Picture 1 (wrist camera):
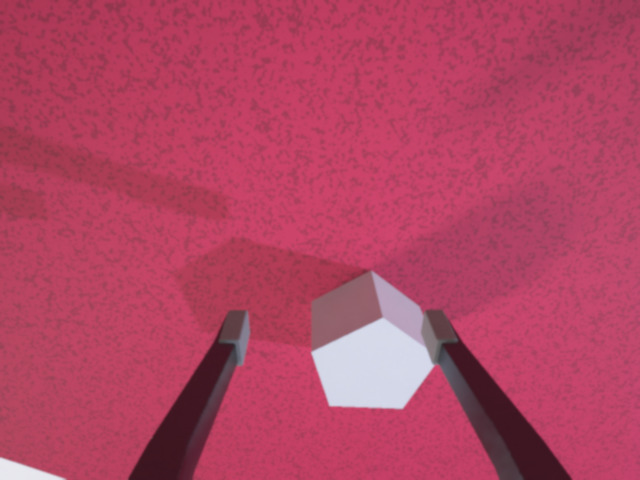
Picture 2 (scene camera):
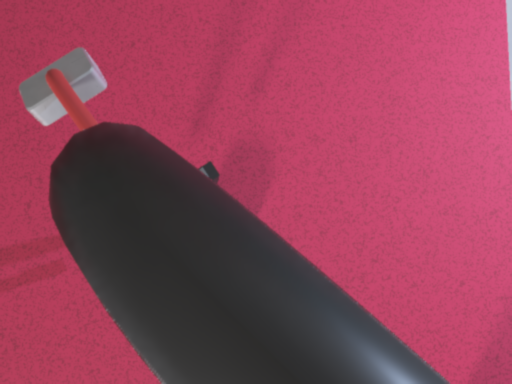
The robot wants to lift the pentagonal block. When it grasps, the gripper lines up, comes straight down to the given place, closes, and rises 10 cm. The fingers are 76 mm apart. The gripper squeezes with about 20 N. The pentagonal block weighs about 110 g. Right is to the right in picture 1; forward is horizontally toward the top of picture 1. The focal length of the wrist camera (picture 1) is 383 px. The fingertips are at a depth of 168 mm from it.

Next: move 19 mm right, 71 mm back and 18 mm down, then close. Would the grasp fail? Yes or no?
No

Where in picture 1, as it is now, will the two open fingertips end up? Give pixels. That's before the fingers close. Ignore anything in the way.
[298, 399] and [432, 398]

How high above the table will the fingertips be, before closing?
38 mm

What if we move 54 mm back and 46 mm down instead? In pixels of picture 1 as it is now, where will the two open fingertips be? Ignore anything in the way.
[268, 342] and [392, 341]

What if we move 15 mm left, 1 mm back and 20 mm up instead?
[202, 357] and [396, 357]
